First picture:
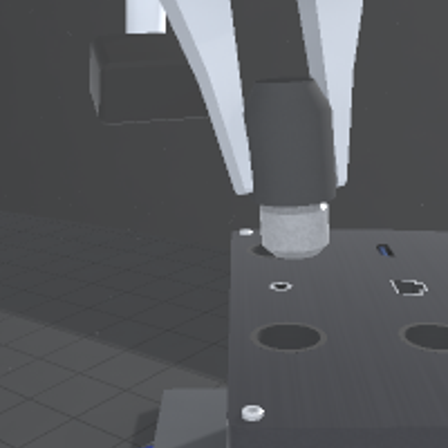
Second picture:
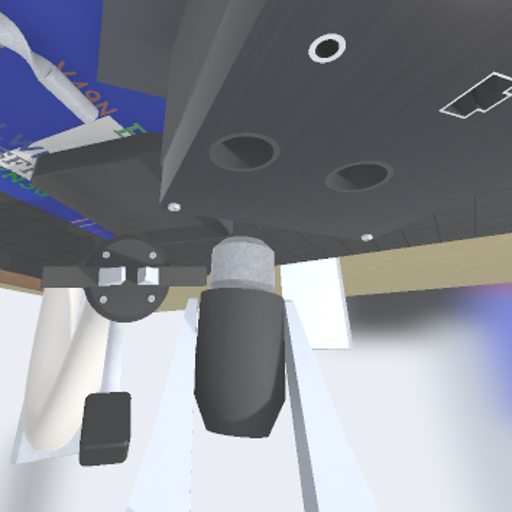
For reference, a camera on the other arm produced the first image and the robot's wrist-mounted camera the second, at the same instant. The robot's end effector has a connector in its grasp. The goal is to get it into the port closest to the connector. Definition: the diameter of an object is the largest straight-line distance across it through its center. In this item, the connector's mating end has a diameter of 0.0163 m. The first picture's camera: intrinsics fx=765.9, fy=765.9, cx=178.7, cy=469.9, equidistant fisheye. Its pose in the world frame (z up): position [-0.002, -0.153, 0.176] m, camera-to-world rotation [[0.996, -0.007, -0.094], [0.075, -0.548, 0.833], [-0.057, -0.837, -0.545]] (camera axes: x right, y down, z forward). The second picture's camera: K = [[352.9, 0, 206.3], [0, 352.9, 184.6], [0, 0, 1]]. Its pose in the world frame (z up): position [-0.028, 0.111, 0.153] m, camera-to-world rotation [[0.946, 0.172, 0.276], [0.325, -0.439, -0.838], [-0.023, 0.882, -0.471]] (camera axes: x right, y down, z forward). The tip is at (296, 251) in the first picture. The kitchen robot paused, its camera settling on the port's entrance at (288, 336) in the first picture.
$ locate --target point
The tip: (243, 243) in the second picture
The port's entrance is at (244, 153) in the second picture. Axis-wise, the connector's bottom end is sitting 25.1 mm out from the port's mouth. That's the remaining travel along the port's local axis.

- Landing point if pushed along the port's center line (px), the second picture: (241, 164)
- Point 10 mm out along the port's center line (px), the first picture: (288, 301)

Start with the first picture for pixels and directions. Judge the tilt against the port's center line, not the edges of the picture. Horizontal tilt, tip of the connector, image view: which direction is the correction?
Left

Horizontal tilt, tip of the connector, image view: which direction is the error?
Right
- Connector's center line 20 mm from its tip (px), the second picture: (240, 322)

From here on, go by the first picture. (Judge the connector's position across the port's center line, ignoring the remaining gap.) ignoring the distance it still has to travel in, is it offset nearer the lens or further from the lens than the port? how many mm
nearer the lens, 5.5 mm
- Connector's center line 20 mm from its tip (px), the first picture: (291, 171)
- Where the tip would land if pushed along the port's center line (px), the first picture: (295, 345)
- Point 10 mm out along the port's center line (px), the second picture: (245, 184)

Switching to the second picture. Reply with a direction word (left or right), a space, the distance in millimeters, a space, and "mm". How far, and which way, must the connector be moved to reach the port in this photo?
right 0.9 mm
